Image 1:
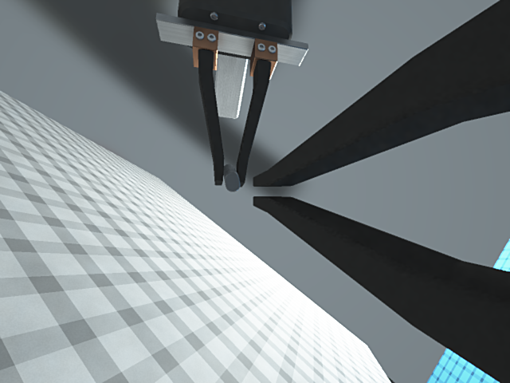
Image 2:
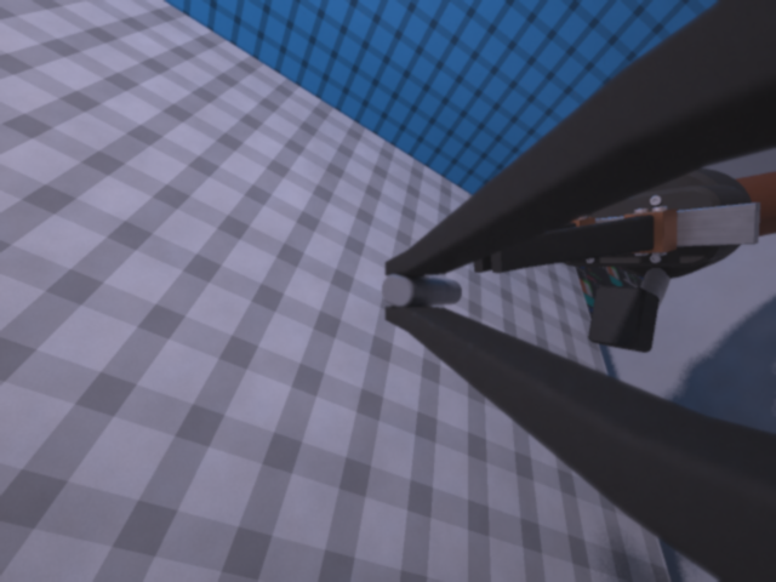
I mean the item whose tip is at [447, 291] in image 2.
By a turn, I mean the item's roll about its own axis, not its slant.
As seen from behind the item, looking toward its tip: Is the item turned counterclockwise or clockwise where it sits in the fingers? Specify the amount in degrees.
15.1° clockwise
